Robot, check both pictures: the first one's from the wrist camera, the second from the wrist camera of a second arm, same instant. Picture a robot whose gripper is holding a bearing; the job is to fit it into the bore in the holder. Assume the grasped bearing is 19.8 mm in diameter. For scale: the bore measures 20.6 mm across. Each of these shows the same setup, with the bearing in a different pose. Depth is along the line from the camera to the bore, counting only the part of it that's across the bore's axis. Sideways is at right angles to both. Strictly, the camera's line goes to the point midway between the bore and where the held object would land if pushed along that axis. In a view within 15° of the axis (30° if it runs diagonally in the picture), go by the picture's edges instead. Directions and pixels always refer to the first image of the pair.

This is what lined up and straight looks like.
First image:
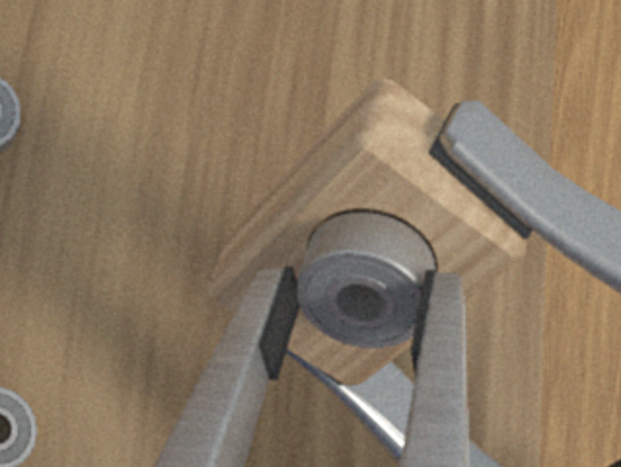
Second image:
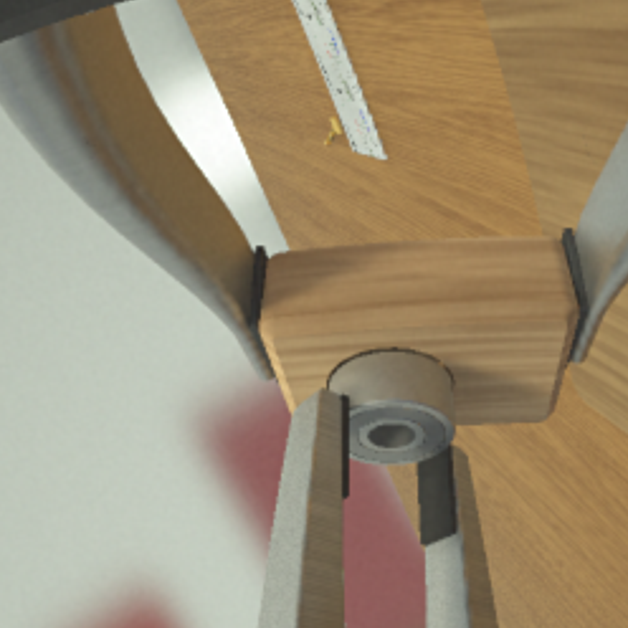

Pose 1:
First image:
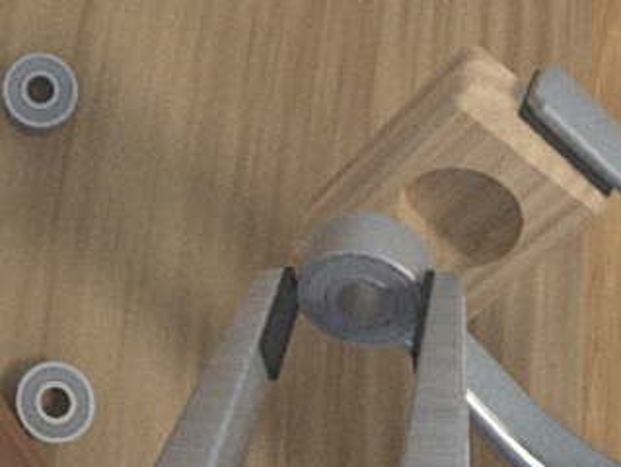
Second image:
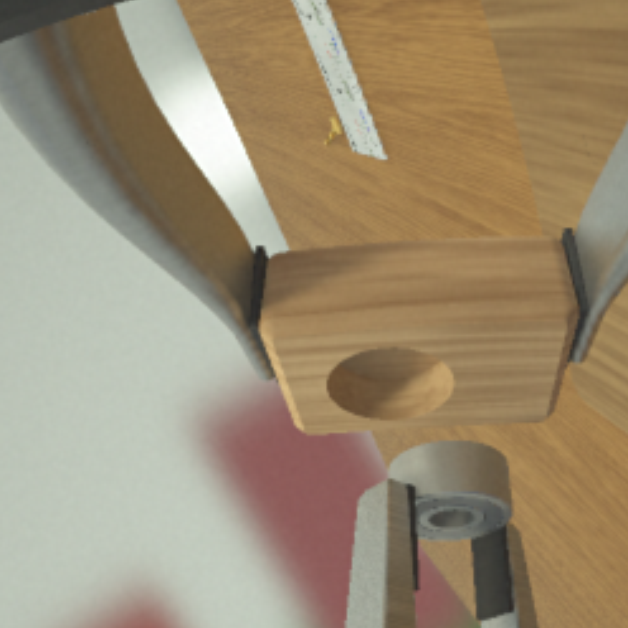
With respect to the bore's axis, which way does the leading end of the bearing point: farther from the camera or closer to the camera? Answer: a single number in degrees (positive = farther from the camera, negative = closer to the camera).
0
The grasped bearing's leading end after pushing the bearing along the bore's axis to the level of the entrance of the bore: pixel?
[382, 218]

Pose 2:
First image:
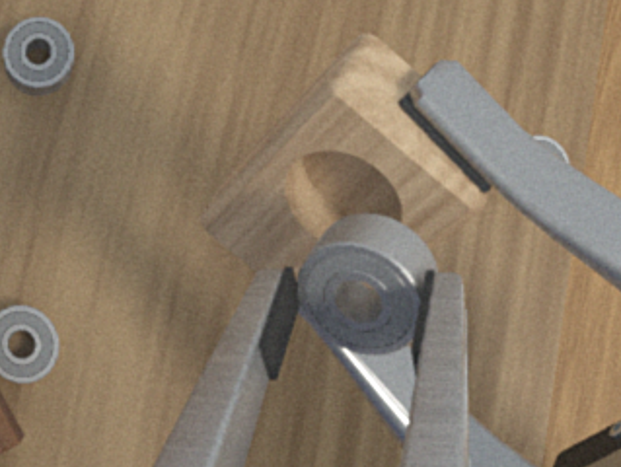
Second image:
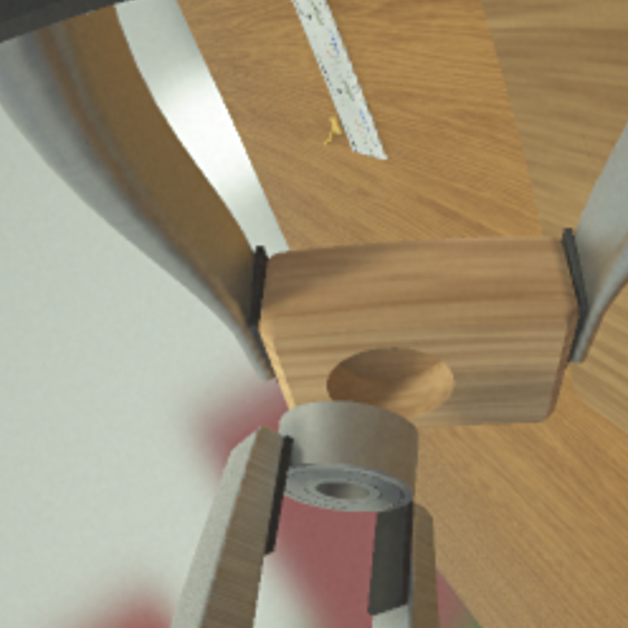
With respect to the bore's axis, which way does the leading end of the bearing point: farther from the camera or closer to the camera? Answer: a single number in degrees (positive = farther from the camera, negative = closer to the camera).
+9
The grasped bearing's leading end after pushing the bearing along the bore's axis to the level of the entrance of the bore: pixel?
[400, 217]

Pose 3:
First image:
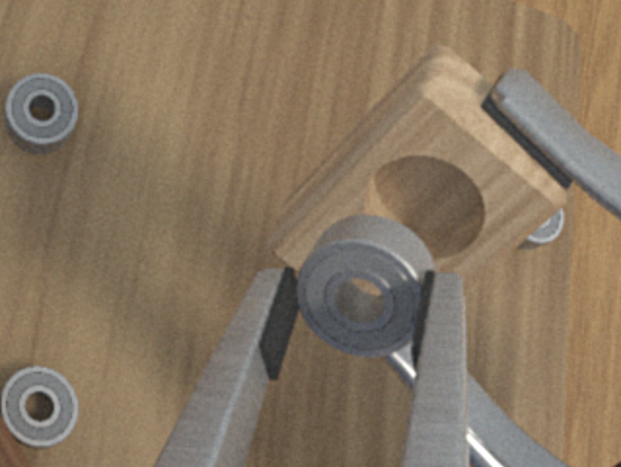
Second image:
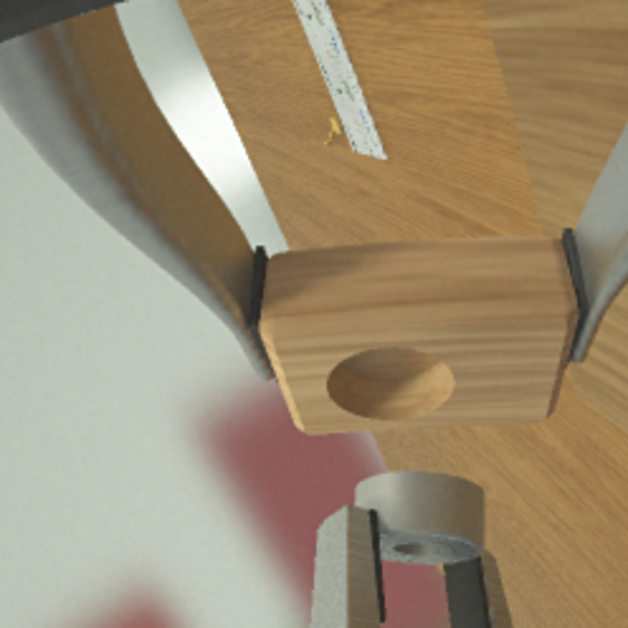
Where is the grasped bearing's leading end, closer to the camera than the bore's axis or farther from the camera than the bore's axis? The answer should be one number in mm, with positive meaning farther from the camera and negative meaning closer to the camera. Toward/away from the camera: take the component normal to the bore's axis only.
+2.2
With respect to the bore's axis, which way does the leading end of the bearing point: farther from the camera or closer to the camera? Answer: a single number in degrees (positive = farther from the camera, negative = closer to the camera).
+7
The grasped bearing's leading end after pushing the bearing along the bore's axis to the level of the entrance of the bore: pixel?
[393, 210]
